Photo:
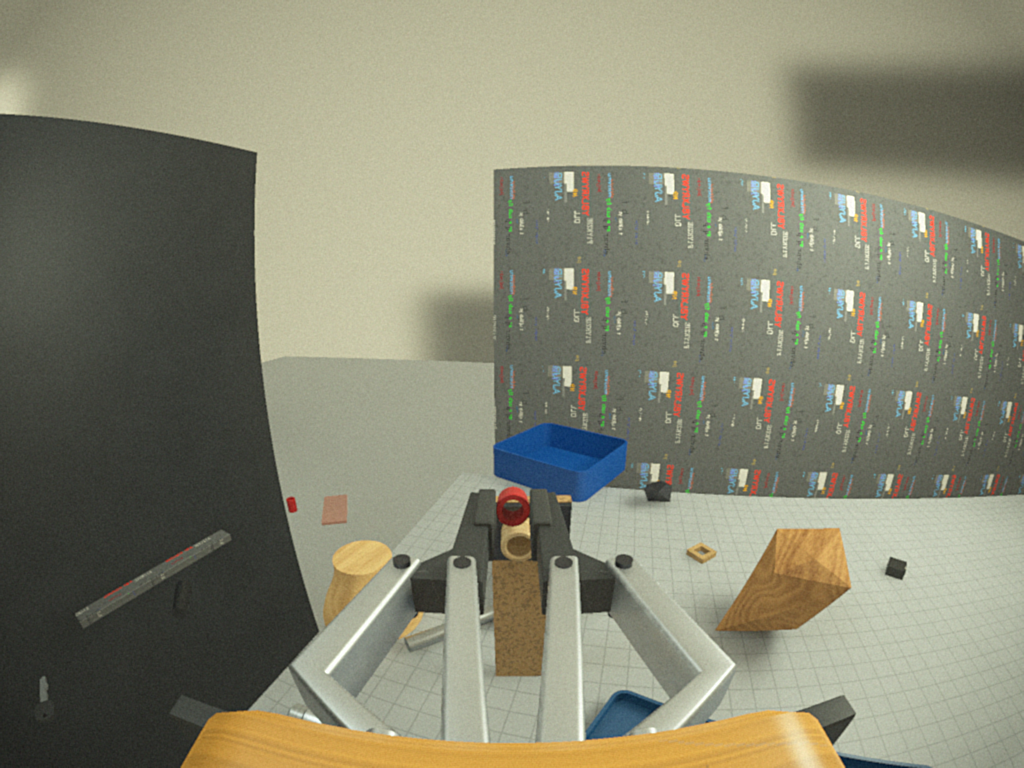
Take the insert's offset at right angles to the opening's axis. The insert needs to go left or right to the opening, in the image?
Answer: Right
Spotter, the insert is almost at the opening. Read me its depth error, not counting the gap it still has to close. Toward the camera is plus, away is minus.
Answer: +44.4 mm
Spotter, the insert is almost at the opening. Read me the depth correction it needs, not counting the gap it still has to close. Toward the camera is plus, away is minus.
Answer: -44.4 mm
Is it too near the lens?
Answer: Yes
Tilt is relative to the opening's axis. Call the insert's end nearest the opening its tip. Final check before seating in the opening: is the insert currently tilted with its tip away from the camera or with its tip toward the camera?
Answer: It is tilted with its tip 17.5° away from the camera.
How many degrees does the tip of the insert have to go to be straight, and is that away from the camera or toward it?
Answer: 17.5°, toward the camera
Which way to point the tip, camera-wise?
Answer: Toward the camera.
